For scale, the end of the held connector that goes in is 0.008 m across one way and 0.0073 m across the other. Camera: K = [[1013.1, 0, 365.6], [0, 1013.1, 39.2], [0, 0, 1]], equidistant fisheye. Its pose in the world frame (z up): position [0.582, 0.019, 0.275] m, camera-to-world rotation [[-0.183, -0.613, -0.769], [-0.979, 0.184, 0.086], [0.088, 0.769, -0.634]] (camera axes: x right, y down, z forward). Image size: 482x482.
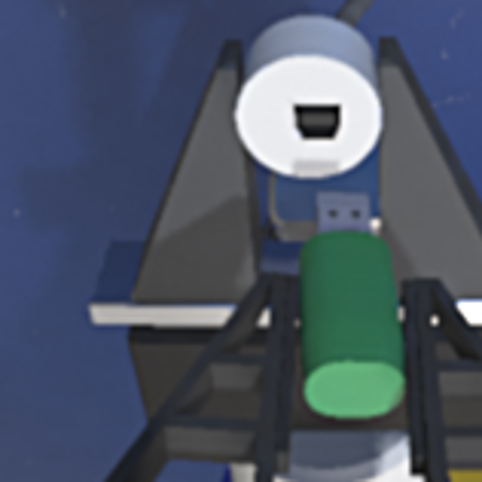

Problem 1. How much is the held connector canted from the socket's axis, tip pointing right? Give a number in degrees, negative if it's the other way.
-3
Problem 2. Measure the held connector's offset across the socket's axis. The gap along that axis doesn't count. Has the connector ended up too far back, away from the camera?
No
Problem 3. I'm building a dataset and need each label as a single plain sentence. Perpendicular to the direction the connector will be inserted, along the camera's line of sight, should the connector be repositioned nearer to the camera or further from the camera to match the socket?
It should be repositioned further from the camera.
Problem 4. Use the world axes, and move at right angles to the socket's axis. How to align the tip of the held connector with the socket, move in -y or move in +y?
+y
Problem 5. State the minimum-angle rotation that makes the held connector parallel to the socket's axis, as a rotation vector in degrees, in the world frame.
[-3, 1, 1]
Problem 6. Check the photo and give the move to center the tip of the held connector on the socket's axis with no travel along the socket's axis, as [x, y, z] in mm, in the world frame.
[-0.6, 4.8, 0.2]
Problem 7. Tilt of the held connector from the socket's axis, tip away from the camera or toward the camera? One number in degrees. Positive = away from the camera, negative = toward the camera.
0
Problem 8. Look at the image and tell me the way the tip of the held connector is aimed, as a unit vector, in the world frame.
[-0.38, 0.05, -0.92]
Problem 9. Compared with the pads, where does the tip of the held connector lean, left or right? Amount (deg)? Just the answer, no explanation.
left, 3°
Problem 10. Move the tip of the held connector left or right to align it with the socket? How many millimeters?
left, 4.5 mm
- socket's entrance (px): [317, 122]
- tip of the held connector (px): [341, 210]
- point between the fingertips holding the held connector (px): [350, 286]
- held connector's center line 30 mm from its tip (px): [351, 342]
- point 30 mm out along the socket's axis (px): [312, 223]
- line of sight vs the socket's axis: 33°
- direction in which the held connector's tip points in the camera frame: [-0.07, -0.47, 0.88]
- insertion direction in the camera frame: [-0.01, -0.47, 0.88]
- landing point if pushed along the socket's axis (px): [342, 114]
